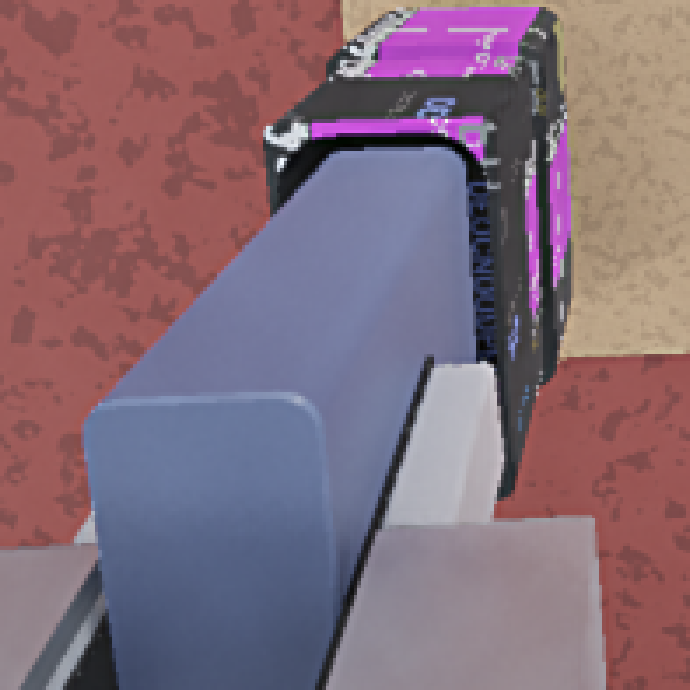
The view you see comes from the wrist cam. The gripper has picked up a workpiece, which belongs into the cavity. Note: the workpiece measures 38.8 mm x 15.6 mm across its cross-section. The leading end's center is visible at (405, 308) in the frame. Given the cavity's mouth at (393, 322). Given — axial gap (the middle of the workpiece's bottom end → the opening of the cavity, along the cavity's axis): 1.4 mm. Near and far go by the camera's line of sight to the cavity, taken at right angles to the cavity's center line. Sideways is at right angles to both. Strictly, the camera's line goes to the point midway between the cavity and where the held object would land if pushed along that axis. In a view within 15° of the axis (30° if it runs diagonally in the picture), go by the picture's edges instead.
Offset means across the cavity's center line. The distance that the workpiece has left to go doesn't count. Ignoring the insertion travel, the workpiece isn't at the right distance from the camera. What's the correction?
Move it farther from the camera.
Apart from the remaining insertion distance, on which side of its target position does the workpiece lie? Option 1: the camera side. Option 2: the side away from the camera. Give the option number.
1
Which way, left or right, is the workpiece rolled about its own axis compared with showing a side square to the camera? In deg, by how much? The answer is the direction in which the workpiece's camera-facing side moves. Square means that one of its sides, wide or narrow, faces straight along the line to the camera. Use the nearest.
Left, 29°
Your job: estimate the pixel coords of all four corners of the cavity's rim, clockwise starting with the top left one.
(272, 135), (484, 129), (504, 493), (307, 504)
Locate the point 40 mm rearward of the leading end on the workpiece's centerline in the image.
(231, 640)
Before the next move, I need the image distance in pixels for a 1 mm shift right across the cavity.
8.7
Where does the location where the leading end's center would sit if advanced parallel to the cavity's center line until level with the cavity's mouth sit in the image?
(408, 301)
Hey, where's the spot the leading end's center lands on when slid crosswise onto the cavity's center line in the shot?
(389, 329)
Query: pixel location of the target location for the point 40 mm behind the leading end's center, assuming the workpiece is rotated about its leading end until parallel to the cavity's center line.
(231, 638)
